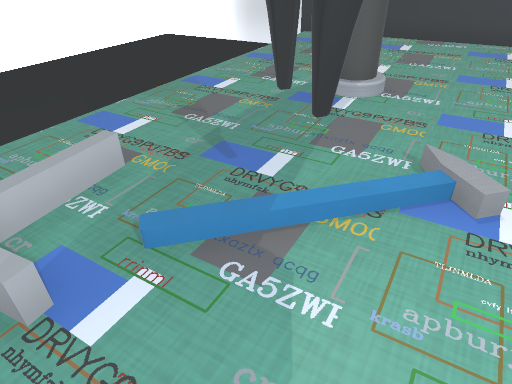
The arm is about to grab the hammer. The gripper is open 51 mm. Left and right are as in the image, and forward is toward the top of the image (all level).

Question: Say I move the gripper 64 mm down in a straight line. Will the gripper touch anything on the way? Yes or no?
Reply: No
